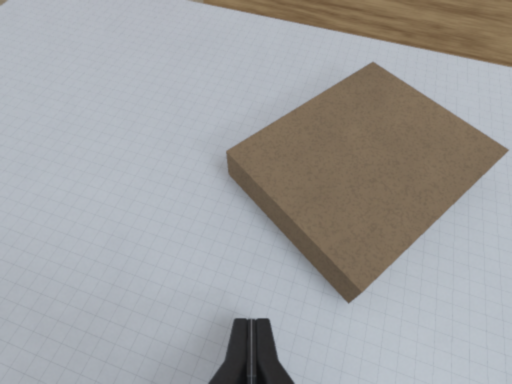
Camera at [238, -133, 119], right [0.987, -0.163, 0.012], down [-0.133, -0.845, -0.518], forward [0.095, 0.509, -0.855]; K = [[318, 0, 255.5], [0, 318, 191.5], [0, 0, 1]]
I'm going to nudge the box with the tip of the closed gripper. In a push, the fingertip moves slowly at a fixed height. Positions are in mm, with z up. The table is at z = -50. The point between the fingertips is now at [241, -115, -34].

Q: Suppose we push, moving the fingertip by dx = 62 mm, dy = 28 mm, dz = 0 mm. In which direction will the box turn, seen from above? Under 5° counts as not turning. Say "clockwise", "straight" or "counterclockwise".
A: counterclockwise

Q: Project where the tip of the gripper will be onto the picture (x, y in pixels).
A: [364, 254]

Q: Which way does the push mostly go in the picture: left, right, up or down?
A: right

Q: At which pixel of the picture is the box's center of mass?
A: [362, 162]

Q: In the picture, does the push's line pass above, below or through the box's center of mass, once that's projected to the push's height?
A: Below it

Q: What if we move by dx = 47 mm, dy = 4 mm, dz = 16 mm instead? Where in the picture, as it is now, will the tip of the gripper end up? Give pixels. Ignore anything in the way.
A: [361, 300]
